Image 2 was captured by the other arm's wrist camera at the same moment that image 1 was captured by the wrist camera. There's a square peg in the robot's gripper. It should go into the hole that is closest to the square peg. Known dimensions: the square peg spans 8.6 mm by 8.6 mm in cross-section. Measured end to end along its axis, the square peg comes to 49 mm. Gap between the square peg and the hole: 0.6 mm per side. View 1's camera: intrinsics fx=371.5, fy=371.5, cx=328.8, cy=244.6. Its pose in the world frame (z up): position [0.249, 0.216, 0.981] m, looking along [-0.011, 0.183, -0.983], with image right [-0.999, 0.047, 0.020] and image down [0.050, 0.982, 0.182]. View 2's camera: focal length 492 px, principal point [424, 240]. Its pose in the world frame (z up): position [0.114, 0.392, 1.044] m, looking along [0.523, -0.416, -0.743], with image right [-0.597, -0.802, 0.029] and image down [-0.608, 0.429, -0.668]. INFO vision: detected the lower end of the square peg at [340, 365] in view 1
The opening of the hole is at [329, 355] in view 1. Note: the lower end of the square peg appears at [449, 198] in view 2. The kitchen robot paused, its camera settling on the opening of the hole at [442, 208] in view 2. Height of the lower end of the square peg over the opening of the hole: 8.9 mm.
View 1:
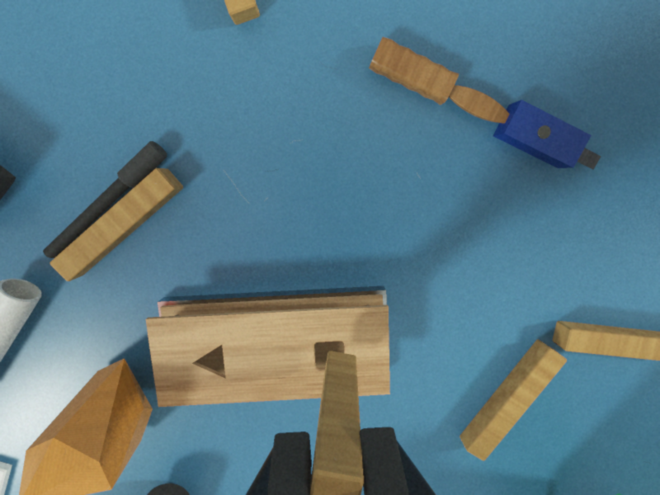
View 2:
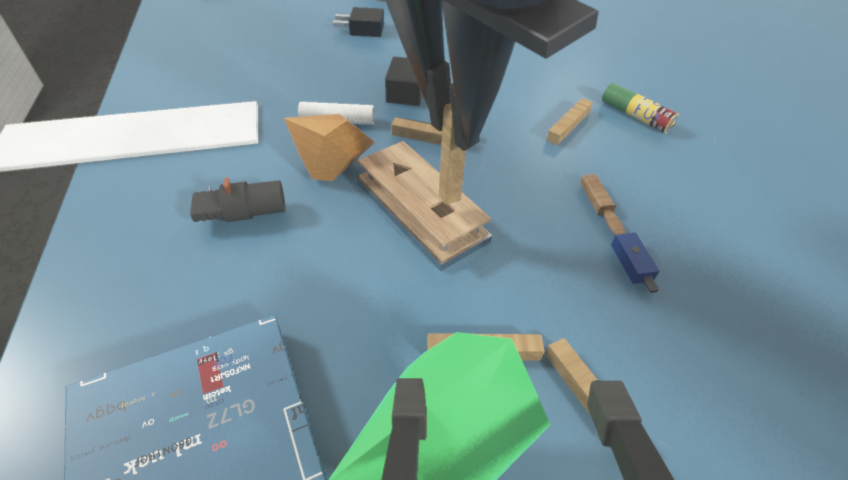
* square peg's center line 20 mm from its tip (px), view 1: [338, 402]
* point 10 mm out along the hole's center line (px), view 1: [330, 371]
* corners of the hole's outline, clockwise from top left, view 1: [313, 342], [344, 341], [345, 369], [315, 370]
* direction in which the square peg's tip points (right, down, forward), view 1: [0.05, -0.14, 0.99]
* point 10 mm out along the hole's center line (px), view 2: [443, 194]
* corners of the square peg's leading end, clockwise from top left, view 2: [439, 195], [452, 192], [459, 200], [446, 204]
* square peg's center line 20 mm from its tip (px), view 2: [452, 164]
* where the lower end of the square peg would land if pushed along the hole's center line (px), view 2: [448, 211]
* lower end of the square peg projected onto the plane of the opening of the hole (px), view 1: [338, 351]
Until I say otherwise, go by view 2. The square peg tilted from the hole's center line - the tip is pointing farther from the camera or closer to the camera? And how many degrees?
4.6° closer
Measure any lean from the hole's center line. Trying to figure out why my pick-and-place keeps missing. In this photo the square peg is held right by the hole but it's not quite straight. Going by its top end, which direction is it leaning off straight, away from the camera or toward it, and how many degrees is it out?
Away from the camera, 4.6°
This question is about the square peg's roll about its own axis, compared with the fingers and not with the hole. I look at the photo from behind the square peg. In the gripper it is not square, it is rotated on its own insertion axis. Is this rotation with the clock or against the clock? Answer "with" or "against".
with
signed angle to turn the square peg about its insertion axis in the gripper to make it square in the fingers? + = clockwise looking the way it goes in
-12.2°
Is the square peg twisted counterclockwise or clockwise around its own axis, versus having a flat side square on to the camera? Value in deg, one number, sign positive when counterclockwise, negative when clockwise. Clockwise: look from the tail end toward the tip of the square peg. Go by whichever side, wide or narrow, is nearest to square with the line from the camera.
29.8
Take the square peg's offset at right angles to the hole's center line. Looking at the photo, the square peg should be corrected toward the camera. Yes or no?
No
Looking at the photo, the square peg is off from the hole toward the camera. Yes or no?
Yes
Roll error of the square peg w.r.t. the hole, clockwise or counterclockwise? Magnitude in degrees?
12.1° clockwise
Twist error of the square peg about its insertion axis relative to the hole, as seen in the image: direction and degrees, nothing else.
clockwise 12.1°
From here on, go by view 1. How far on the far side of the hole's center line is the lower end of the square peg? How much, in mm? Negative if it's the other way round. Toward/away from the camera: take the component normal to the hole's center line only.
-1
